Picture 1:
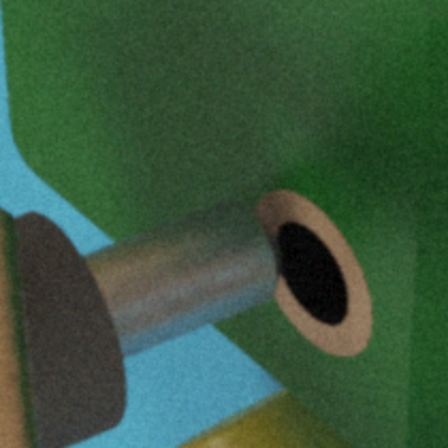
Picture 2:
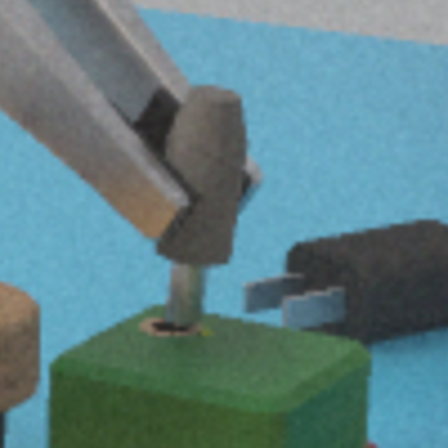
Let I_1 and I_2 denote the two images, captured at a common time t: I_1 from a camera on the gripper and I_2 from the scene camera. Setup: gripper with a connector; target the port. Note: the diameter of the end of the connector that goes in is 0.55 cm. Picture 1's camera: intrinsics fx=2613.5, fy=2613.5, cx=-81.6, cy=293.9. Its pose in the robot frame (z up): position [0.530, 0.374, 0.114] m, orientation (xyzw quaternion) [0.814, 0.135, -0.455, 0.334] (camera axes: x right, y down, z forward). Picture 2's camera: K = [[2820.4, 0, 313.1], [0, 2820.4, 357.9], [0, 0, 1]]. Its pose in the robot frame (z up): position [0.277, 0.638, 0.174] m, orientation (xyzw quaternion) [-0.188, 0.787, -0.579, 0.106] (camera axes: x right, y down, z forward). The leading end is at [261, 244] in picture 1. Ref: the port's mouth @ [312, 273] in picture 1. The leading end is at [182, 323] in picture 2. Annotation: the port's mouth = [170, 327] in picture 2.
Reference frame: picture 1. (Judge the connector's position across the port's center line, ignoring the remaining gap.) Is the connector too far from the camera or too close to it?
Too far from the camera, by 0.8 mm.
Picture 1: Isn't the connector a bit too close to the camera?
No
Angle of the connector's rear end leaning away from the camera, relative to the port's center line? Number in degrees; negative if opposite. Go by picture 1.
4
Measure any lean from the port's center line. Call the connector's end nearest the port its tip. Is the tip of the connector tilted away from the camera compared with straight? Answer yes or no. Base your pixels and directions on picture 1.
no
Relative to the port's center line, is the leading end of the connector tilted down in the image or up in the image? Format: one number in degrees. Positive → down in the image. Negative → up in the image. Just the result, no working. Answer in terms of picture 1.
6
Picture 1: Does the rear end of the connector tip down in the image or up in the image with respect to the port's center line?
up
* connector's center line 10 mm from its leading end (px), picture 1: [86, 313]
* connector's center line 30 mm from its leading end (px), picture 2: [210, 127]
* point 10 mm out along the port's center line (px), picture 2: [172, 261]
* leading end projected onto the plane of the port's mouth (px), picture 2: [181, 331]
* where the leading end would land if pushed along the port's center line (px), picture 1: [281, 233]
